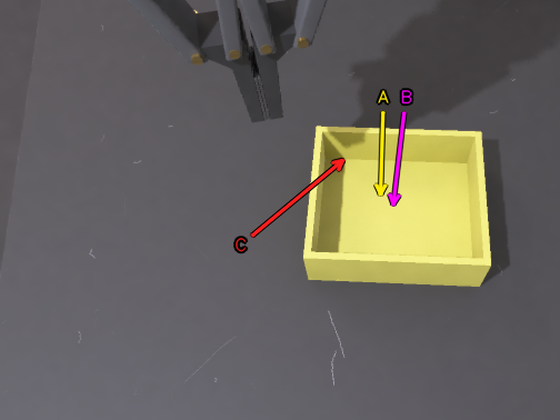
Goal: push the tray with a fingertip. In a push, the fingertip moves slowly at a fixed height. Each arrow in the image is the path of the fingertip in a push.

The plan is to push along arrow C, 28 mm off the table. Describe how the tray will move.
It slides, and turns clockwise by about 20° (seen from above).
